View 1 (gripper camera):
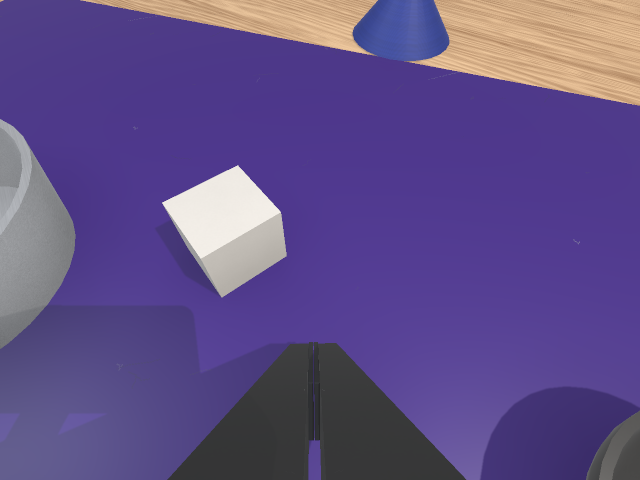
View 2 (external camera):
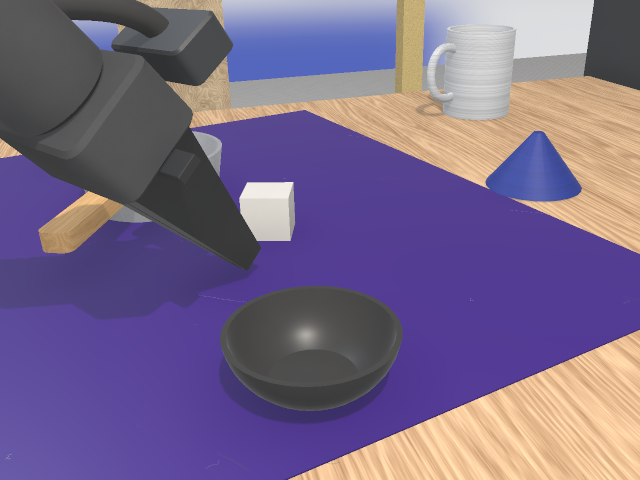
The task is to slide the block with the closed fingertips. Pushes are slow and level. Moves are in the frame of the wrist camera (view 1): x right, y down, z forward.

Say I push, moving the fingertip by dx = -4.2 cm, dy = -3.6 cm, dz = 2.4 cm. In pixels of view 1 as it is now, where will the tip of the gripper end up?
(220, 263)

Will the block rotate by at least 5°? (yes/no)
yes

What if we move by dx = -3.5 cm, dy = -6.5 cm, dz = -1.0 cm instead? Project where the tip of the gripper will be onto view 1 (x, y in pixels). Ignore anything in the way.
(210, 185)

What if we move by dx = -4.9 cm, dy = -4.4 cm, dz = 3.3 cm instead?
(210, 244)
